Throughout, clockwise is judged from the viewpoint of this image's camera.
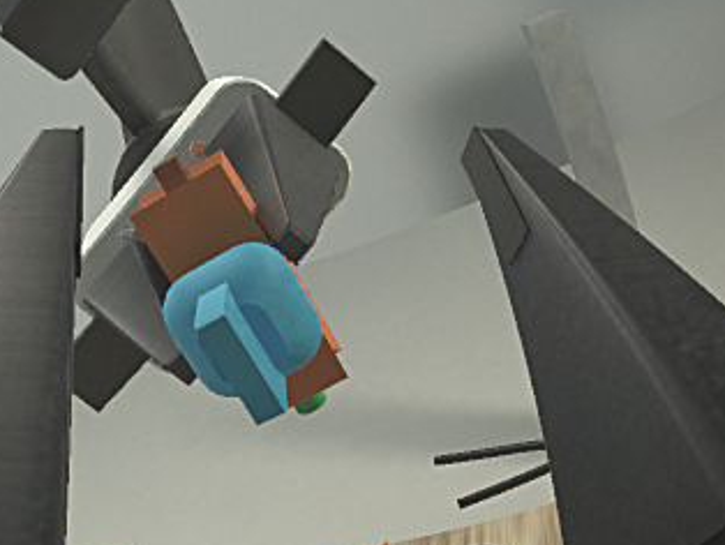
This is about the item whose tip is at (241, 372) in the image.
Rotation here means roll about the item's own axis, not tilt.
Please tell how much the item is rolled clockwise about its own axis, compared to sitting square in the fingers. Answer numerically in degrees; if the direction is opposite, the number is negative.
19

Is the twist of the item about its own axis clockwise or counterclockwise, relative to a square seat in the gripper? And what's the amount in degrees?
clockwise, 19°
